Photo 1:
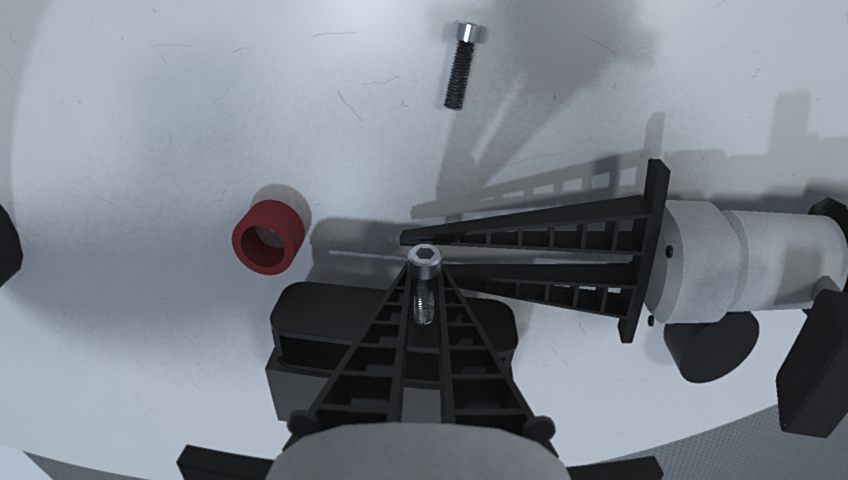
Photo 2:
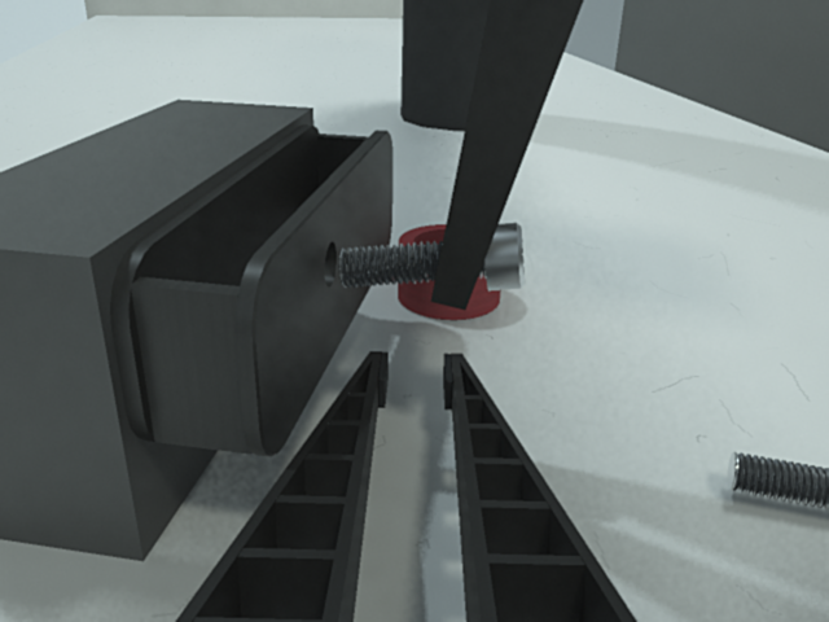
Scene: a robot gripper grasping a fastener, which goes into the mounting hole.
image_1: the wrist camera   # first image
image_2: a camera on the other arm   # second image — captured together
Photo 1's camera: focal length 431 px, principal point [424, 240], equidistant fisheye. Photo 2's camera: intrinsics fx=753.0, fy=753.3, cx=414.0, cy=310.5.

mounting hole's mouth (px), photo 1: [420, 323]
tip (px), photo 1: [423, 317]
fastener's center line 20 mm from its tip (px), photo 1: [424, 283]
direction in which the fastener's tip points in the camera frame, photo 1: [-0.02, 0.78, 0.62]
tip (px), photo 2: [343, 268]
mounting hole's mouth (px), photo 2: [330, 264]
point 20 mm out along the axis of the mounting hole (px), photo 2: [431, 273]
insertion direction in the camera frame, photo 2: [-0.99, -0.10, 0.14]
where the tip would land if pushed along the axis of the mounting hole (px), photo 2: [329, 266]
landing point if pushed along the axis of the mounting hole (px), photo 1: [423, 322]
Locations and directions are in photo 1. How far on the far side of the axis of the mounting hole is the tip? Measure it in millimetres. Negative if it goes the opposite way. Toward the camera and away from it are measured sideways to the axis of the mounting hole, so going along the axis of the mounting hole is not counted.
0
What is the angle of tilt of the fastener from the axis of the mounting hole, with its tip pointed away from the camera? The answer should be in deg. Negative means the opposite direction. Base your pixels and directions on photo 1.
8.6
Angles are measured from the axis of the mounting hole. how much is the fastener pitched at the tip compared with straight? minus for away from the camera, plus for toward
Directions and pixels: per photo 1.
-8.6°
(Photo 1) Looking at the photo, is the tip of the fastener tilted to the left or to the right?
To the right.
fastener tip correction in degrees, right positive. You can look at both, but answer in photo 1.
-3.0
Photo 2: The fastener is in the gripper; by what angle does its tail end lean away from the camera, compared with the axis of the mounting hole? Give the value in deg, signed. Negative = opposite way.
-0.6
